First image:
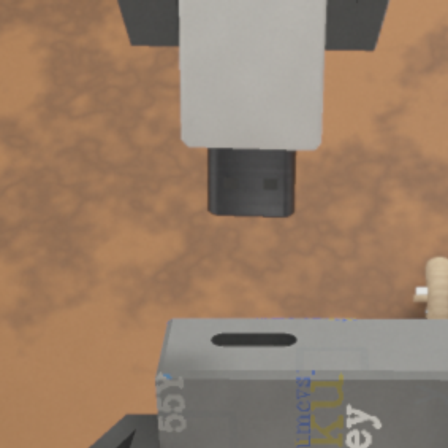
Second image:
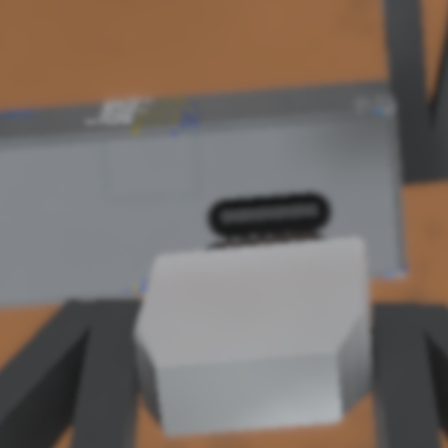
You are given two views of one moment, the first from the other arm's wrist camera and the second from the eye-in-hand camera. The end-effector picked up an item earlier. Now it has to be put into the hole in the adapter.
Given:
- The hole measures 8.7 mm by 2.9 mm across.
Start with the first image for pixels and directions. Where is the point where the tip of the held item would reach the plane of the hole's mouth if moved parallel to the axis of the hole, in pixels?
[254, 339]
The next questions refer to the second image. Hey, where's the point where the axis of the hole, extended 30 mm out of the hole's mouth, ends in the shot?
[267, 311]
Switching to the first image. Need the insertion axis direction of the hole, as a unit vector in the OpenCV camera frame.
[0.00, 0.85, 0.53]
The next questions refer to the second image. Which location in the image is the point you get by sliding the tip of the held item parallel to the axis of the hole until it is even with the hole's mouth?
[268, 215]
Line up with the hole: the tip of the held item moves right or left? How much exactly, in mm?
right, 0.1 mm
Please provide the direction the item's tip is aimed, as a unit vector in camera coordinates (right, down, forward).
[0.05, -0.27, 0.96]
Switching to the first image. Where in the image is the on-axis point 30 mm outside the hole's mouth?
[245, 39]
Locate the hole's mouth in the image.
[253, 339]
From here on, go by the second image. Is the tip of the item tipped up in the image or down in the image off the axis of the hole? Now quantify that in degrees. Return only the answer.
up, 4°
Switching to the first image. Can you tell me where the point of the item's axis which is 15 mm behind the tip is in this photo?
[252, 52]
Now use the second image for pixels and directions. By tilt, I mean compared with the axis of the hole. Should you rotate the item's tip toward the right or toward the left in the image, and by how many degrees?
Toward the left, 2°
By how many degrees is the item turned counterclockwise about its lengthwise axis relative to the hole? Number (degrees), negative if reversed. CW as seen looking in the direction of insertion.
+1
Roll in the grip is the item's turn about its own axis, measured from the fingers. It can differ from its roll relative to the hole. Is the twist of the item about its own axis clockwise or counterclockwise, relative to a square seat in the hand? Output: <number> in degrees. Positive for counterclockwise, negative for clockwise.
+7
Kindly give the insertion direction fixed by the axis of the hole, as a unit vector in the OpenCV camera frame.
[0.03, -0.21, 0.98]
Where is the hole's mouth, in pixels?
[269, 215]
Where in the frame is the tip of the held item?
[267, 254]
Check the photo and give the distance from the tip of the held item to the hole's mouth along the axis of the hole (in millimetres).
13.6 mm
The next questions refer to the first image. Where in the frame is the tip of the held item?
[251, 213]
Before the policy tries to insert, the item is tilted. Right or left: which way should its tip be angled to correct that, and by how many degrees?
Right, 2 degrees
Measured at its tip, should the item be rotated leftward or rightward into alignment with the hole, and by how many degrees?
Rightward, 2°
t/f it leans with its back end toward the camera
false
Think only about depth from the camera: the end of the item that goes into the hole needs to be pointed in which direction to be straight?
Away from the camera
